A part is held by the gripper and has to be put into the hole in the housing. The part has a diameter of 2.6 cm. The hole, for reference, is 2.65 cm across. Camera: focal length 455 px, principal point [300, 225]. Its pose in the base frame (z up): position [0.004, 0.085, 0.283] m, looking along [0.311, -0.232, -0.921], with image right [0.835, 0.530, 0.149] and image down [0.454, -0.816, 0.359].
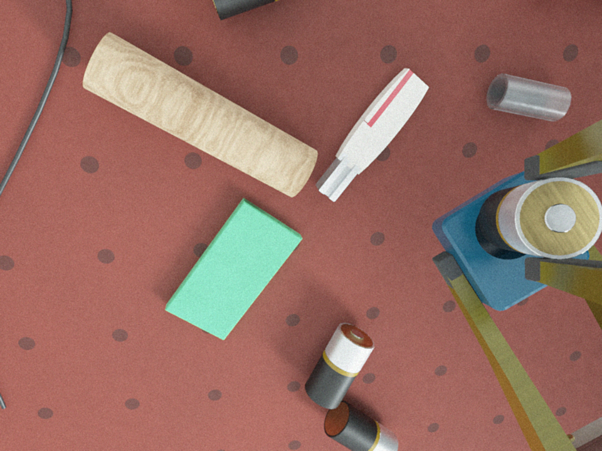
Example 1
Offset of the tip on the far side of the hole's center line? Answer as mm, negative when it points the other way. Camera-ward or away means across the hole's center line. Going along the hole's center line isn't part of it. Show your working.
Tip at [510, 219], hole at [507, 228]
Gap along the axis ≈ 0.7 mm
Pushed straight in, it lands at [509, 219]
Its miss has a component of 3.3 px farther from the camera
Scale that way ≈ 2.47 px/mm
Offset = 3.3 / 2.47 = 1.3 mm
Answer: 1.3
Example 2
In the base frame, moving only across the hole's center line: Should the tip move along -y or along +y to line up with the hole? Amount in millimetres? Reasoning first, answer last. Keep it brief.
Move down in the image ≈ 3.9 mm, along [0.50, -0.78, 0.39]
Move farther from the camera ≈ -1.3 mm, along [0.76, 0.60, 0.23]
y: 3.9 × -0.78 + -1.3 × 0.6 = -3.8 mm
Answer: -y, 3.8 mm
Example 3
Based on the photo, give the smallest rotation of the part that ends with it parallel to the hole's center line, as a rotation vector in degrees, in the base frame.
[-2, 1, -1]
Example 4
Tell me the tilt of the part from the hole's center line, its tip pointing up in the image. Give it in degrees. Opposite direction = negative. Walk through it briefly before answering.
Tip at [510, 219]
50 mm back along its center line: [559, 218]
If it were straight, that would be at [565, 214]
The difference has a component of 3.7 px down in the image
At about 3.19 px/mm, that's 3.7 / 3.19 = 1.2 mm
Its tail end leans asin(1.2 / 50) = 1° that way, so its tip points up in the image
Answer: 1
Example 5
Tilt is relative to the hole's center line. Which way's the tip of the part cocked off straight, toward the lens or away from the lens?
Away
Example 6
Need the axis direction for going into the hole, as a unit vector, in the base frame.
[0.41, -0.18, -0.89]
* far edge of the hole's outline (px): [540, 226]
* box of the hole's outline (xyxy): [475, 197, 540, 259]
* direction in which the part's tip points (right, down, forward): [0.15, -0.01, 0.99]
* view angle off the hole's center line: 18°
